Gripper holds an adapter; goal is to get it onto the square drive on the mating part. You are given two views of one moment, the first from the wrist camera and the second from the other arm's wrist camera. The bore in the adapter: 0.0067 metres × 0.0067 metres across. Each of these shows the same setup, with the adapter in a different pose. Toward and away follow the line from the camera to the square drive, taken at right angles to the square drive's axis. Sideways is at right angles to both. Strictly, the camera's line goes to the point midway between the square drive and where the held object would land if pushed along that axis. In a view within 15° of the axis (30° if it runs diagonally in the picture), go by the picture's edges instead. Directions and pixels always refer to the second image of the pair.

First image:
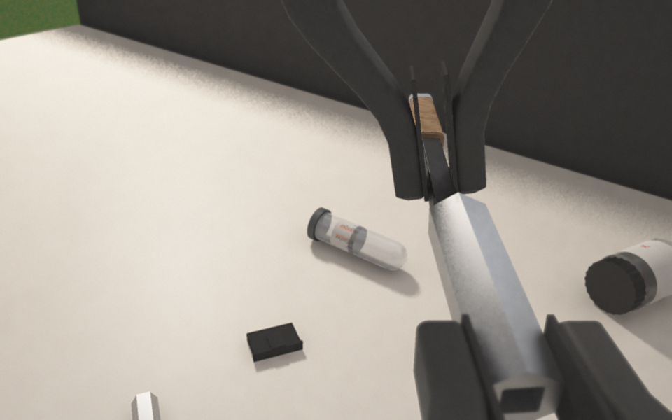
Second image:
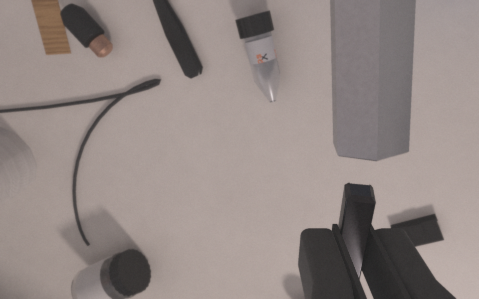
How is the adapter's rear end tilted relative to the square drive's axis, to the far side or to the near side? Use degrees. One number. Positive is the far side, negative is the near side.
+10
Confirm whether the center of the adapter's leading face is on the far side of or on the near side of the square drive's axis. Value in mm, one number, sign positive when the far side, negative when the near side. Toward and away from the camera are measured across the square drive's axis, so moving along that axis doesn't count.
-4.5
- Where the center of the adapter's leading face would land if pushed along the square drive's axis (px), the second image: (359, 202)

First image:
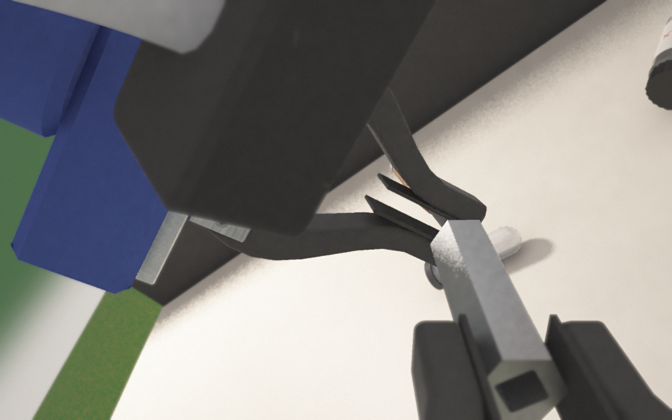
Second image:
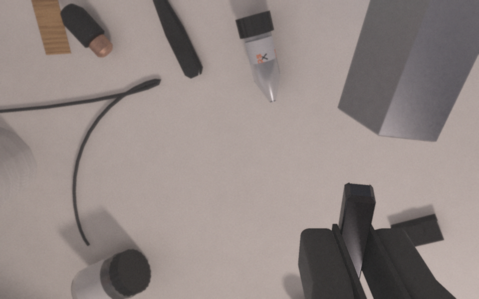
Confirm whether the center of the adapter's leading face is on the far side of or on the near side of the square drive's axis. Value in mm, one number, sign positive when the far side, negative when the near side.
-22.2
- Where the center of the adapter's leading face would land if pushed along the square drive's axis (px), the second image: (359, 264)

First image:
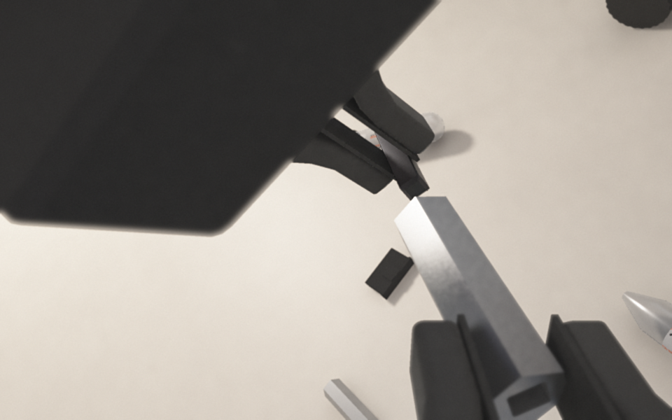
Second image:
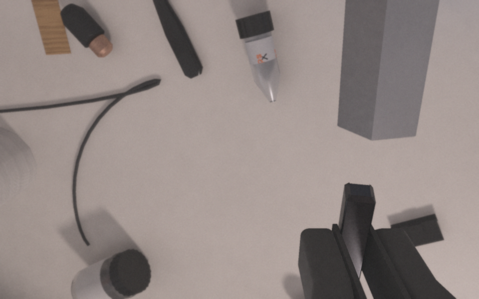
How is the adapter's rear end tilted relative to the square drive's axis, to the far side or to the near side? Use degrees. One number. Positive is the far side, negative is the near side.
+1
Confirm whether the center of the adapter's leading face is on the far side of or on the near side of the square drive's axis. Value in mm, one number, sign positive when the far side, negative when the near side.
-7.8
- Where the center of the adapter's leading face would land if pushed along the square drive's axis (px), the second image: (361, 212)

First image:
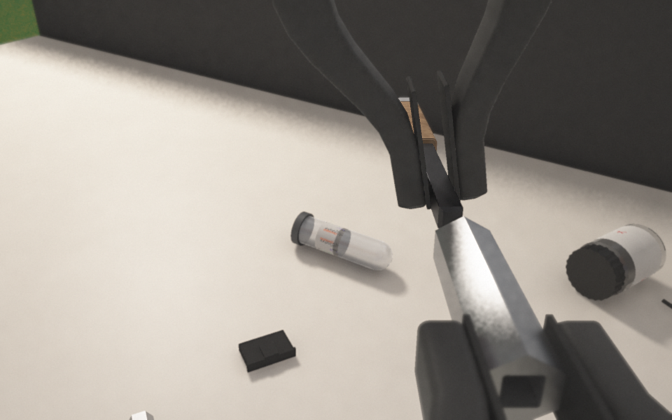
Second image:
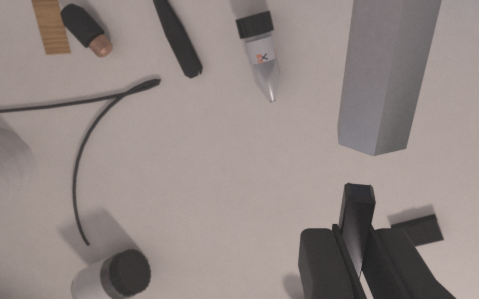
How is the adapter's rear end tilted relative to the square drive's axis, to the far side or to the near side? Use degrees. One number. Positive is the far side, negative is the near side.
0
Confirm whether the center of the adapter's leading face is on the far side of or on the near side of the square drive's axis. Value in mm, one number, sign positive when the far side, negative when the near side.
0.0
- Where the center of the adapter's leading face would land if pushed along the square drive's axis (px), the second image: (360, 189)

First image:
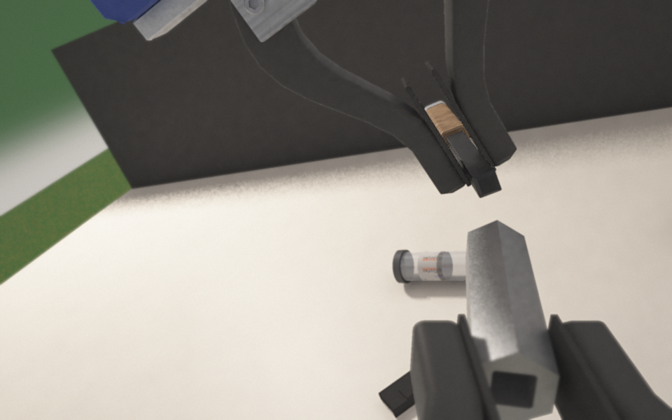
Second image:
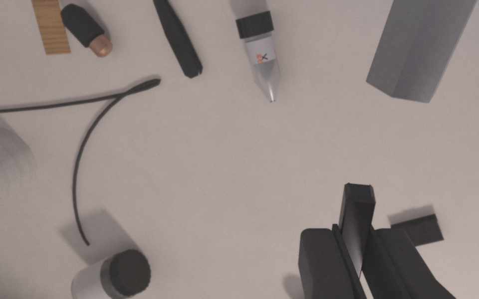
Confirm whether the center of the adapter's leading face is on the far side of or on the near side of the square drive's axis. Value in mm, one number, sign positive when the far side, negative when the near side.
+8.2
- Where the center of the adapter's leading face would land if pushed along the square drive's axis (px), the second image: (382, 173)
